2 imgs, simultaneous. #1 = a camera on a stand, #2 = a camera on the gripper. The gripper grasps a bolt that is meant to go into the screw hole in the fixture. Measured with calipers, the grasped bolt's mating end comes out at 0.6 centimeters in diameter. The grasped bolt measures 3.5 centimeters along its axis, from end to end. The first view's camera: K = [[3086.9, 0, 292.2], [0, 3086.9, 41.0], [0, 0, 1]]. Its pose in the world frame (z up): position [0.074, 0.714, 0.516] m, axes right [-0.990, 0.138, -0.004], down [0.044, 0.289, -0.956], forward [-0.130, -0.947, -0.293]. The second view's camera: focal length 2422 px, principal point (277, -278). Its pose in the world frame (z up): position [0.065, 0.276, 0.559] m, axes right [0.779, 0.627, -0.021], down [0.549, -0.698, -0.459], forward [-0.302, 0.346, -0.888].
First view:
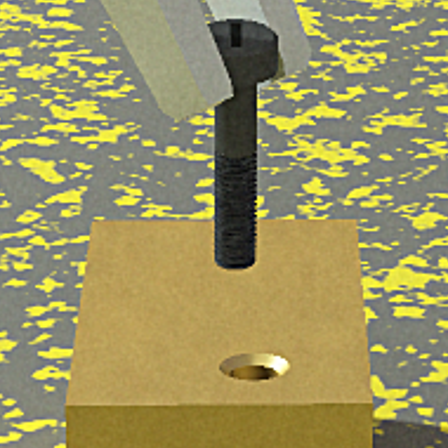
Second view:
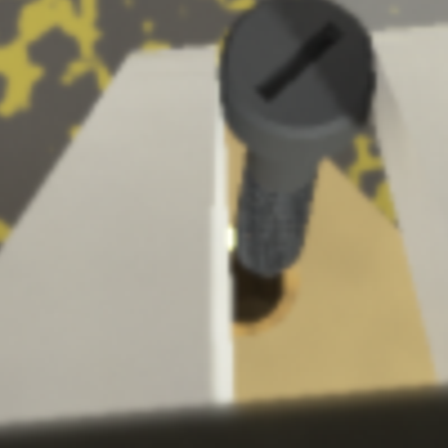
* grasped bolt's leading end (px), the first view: (235, 260)
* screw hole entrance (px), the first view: (253, 366)
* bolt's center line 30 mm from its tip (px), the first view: (235, 66)
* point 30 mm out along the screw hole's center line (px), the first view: (252, 165)
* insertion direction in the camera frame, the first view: [0.00, 0.96, 0.29]
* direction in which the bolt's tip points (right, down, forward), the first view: [-0.01, 0.91, 0.42]
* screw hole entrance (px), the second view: (244, 280)
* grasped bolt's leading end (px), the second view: (267, 242)
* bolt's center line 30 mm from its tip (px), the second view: (294, 89)
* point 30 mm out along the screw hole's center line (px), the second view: (231, 183)
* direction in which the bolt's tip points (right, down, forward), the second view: [-0.07, 0.55, 0.83]
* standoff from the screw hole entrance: 16 mm
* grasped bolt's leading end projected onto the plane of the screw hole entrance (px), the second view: (272, 291)
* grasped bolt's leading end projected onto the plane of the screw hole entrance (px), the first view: (236, 369)
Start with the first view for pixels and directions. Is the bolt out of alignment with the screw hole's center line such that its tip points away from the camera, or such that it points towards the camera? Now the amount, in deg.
away, 8 deg
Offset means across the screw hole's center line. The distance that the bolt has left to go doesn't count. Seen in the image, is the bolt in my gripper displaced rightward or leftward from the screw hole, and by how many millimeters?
Leftward, 2 mm
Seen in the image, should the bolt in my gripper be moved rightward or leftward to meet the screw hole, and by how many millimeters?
Rightward, 2 mm
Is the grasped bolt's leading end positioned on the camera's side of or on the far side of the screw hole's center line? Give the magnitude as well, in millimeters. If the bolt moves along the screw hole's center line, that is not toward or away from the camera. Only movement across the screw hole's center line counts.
camera's side, 1 mm
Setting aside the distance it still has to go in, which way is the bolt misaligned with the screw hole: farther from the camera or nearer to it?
Nearer
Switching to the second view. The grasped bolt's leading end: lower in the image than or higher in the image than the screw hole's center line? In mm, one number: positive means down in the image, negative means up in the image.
1
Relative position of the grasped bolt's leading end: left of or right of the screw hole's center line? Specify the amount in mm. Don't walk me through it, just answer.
right, 3 mm
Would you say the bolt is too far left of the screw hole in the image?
No
